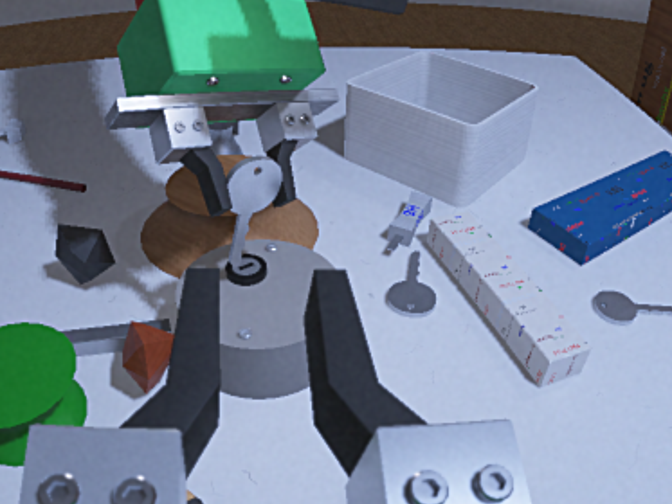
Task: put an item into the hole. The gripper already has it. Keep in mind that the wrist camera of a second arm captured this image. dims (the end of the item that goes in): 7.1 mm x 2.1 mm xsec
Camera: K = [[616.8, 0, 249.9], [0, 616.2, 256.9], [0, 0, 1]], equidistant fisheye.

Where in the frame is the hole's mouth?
[246, 266]
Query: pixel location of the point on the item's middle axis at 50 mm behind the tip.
[255, 169]
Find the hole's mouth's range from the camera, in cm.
28.9 cm
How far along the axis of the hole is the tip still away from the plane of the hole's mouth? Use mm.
7.4 mm
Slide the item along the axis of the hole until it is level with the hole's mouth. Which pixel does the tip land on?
[236, 278]
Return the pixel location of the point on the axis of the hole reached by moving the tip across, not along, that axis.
[245, 253]
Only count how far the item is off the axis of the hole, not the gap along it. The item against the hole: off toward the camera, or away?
toward the camera
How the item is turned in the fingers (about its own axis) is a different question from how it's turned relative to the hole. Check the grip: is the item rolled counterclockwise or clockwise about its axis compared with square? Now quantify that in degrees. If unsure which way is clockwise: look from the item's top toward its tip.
Unclear from this view: somewhere between 37 deg clockwise and 8 deg counterclockwise. I'd look again from closer, or from another side.
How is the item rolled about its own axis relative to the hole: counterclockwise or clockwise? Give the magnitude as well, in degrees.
Hard to tell from this view: somewhere between 41 deg clockwise and 4 deg counterclockwise. I'd look again from closer, or from another side.
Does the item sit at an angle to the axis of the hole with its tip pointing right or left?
left
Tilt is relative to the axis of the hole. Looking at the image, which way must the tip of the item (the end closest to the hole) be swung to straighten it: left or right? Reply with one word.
right
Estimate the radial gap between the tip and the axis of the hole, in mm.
9.6 mm
